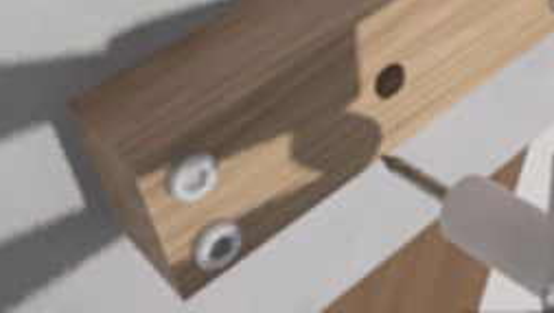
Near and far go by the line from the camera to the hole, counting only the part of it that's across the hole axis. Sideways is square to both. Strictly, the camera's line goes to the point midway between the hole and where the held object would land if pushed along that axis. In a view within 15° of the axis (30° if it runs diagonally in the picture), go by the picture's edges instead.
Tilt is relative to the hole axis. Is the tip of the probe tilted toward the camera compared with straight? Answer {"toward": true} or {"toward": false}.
{"toward": false}
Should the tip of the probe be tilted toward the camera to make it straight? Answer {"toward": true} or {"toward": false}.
{"toward": true}
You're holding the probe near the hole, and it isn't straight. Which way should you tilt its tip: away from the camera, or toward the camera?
toward
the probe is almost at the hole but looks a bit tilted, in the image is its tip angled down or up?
its tip is angled down.
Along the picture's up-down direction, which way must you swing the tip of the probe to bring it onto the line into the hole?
Upward
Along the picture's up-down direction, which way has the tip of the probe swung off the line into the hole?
Downward
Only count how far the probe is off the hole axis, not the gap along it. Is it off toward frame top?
No
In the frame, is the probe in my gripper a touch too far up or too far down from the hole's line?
down
